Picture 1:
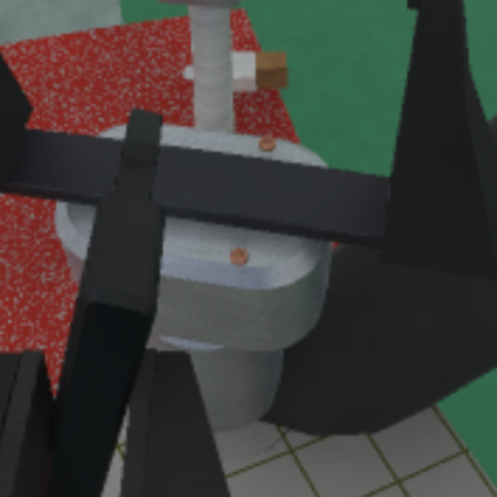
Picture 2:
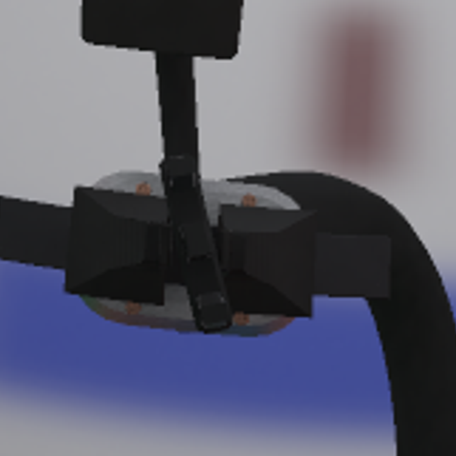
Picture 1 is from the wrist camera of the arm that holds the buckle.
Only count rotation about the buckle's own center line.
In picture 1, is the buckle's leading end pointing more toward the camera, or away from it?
away

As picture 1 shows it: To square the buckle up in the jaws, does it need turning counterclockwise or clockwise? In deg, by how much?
17° counterclockwise
